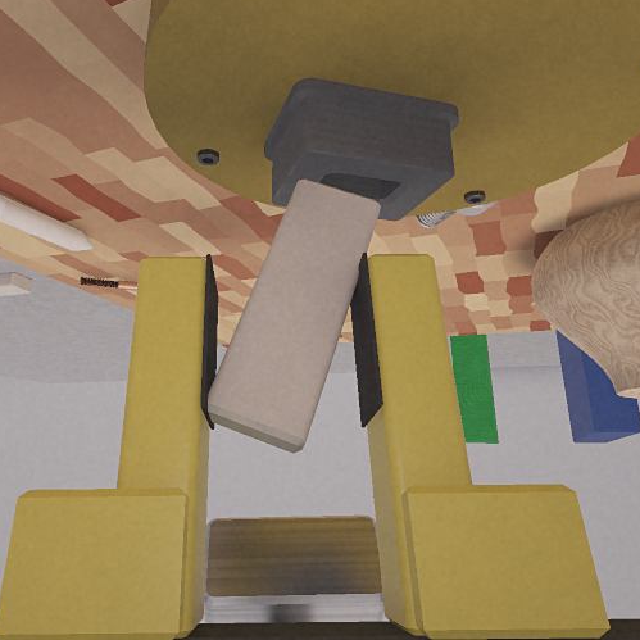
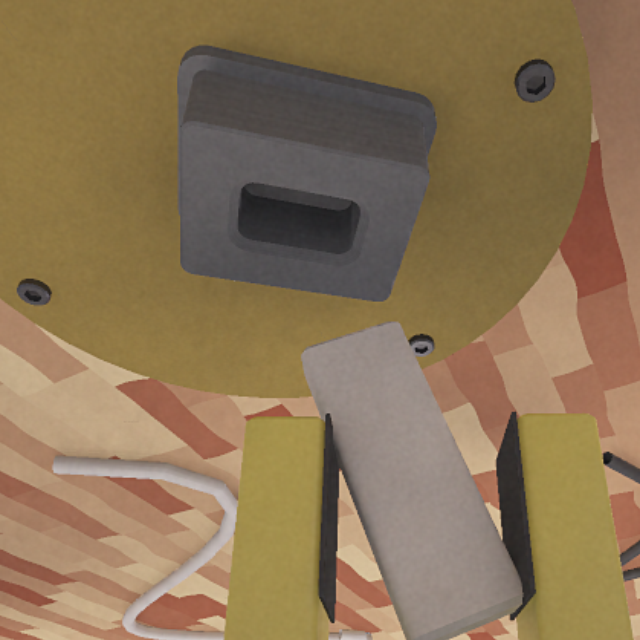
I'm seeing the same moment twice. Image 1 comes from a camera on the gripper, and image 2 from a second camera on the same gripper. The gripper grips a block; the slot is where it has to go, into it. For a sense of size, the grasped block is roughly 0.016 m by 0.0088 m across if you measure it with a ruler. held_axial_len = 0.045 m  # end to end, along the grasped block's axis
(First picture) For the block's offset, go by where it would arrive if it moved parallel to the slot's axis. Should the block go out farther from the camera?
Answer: Yes
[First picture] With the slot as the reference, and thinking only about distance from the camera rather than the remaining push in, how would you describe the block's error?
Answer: Closer to the camera than the target
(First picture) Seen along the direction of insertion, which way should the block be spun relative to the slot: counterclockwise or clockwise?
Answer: It should be spun clockwise.
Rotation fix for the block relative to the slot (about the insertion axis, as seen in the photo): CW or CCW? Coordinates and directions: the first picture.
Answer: CW
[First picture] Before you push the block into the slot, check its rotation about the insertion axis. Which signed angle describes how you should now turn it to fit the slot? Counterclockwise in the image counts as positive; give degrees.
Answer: -15°
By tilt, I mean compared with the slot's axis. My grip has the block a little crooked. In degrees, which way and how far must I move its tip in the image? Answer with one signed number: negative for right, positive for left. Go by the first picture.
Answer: 17°
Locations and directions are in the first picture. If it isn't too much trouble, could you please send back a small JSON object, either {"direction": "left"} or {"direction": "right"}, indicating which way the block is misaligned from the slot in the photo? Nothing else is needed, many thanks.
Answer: {"direction": "left"}
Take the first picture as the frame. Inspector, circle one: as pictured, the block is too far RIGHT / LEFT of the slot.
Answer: Left
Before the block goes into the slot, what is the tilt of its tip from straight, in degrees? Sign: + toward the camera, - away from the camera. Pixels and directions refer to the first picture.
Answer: -12°
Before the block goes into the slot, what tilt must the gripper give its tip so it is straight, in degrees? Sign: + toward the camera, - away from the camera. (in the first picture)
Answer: +12°
